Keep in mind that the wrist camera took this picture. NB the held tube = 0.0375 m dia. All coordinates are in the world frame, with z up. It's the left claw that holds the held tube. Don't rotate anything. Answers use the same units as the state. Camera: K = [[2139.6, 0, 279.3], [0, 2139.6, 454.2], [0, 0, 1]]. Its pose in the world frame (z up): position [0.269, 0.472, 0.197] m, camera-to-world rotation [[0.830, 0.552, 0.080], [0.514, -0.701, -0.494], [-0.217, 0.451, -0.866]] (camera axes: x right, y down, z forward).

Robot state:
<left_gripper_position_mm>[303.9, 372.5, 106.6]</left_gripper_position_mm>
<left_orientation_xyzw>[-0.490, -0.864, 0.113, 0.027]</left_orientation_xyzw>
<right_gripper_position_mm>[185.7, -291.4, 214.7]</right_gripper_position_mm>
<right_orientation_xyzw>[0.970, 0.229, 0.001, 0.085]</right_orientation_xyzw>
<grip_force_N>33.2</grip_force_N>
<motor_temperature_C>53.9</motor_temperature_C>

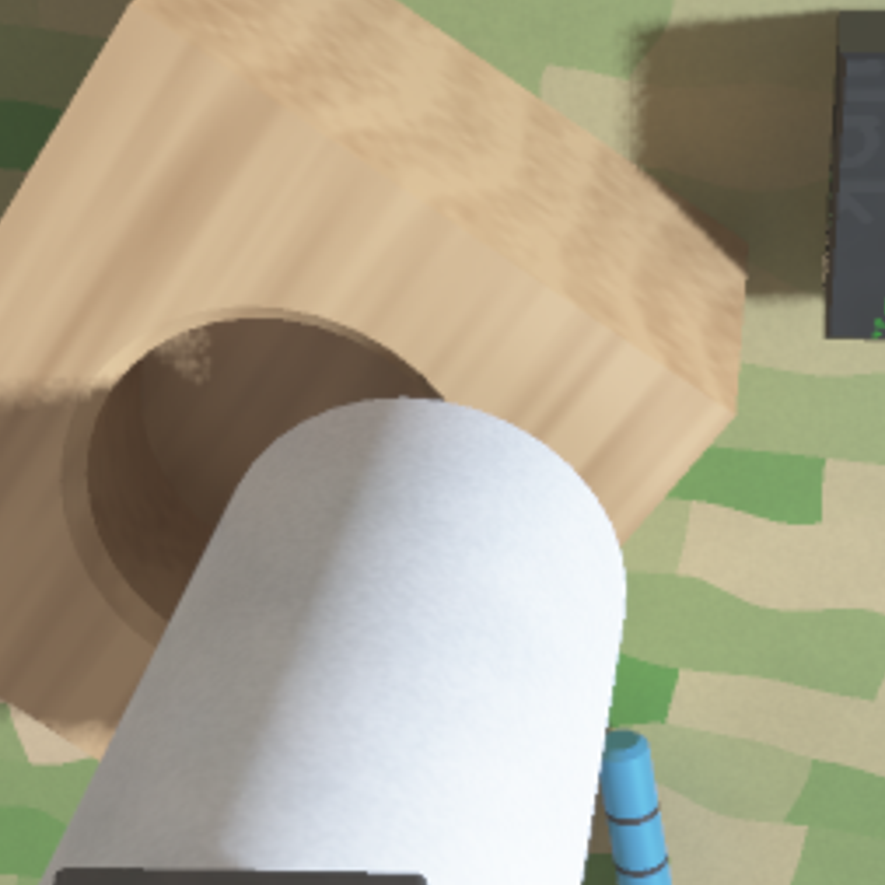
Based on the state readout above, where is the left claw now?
[303.9, 372.5, 106.6]

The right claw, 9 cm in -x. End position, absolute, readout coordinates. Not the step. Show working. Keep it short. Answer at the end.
Now at [185.7, -291.4, 214.7]
Move by [-90.0, 0.0, 0.0]
x: 185.7 - 90.0 = 95.7
y: -291.4 + 0.0 = -291.4
z: 214.7 + 0.0 = 214.7
So: [95.7, -291.4, 214.7]

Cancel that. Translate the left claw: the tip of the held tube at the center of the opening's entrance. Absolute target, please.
[289.8, 366.2, 100.1]
